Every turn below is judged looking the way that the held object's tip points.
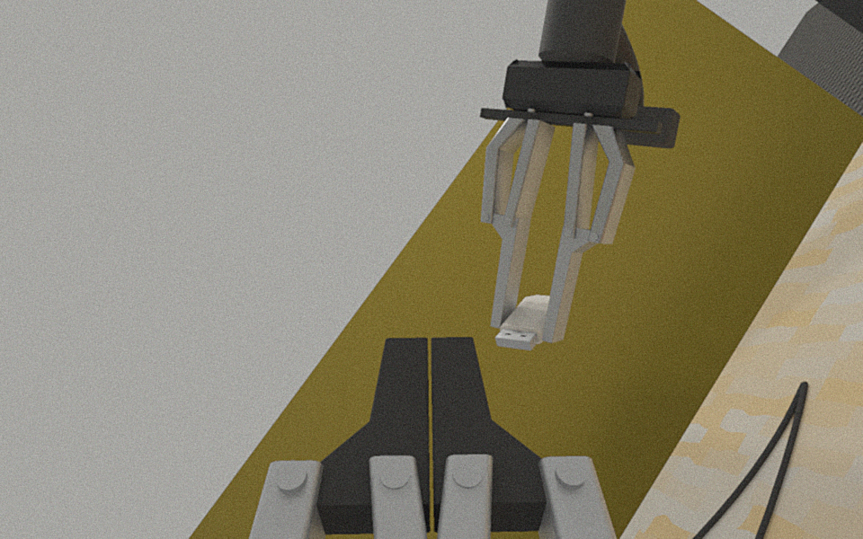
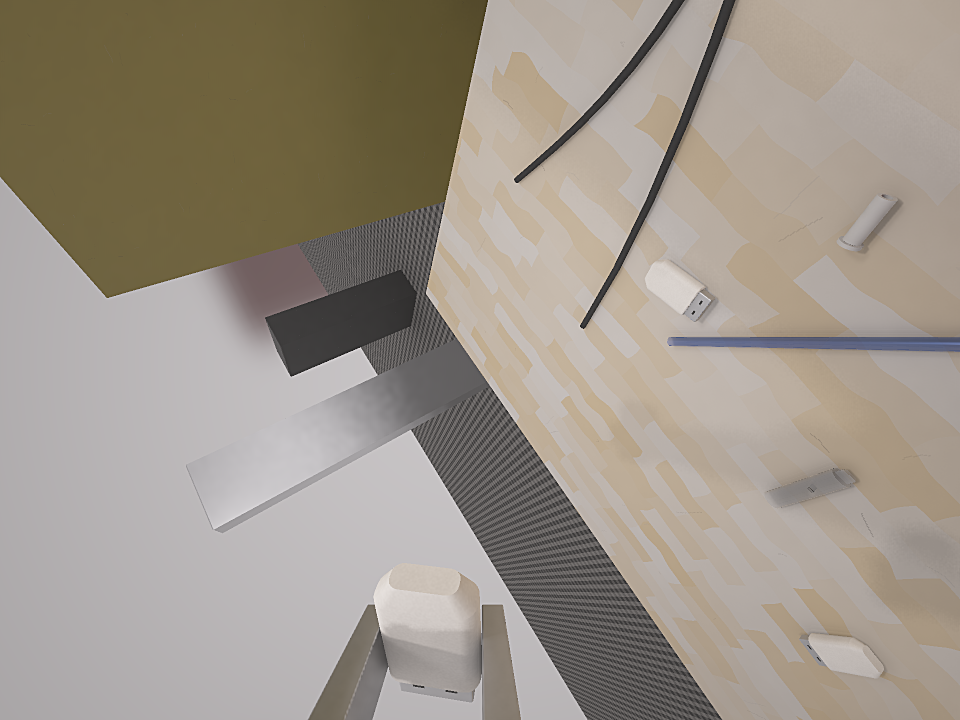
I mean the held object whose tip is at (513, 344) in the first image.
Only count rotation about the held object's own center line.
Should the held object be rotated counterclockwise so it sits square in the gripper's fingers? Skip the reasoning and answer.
Yes
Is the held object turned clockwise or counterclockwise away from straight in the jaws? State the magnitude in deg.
9 deg clockwise
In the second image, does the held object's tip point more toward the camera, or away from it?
Away
